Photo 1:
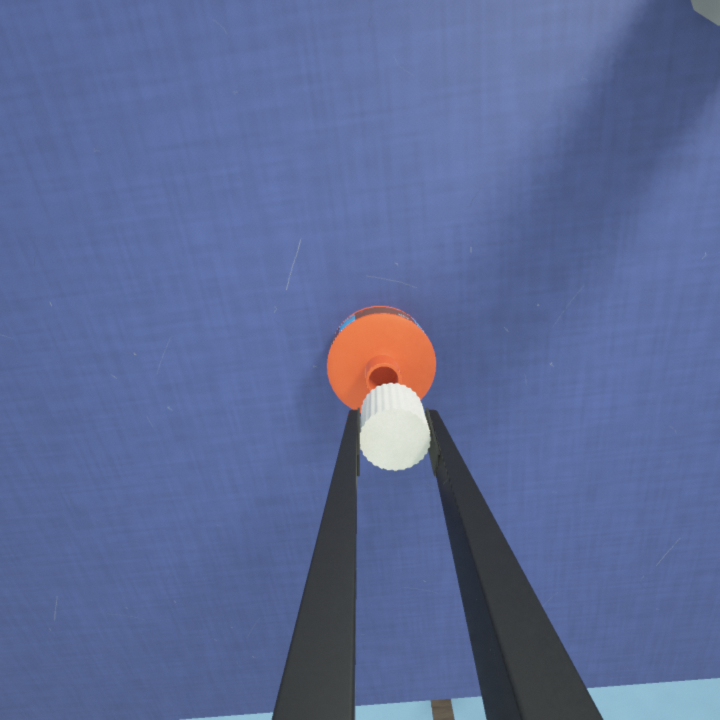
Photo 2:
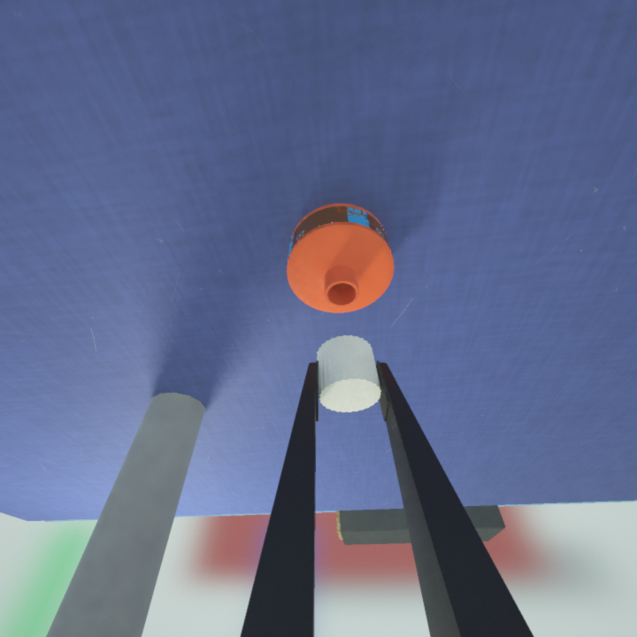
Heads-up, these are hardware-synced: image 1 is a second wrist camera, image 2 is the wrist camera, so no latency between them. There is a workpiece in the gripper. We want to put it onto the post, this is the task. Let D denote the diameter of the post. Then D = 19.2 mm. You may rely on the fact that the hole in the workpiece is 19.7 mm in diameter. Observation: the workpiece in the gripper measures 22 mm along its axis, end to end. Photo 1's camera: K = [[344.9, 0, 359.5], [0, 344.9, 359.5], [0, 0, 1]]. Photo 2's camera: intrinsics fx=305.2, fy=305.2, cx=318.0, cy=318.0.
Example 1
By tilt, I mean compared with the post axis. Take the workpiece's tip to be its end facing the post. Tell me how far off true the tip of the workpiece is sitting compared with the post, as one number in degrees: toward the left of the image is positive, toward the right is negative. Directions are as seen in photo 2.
2°
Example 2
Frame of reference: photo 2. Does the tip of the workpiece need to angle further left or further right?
Further right
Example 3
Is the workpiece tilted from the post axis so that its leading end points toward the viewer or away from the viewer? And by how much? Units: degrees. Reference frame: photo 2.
0 deg
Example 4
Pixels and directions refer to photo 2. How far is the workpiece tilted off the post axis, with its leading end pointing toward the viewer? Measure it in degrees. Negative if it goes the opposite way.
0
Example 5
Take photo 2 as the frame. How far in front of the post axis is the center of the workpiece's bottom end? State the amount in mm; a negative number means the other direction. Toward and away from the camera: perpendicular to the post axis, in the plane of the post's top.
-2.4
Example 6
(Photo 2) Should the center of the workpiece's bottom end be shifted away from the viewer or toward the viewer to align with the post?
toward
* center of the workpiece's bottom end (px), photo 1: x=391, y=411
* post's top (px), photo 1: x=383, y=380
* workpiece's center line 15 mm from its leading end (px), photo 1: x=393, y=429
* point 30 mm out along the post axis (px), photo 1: x=387, y=406
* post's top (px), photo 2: x=341, y=294
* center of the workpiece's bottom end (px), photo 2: x=344, y=353
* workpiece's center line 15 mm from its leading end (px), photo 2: x=348, y=381
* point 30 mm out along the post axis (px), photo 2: x=345, y=335
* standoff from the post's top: 39.4 mm
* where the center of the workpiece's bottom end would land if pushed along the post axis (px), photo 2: x=340, y=298
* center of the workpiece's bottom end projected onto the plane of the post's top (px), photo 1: x=385, y=376
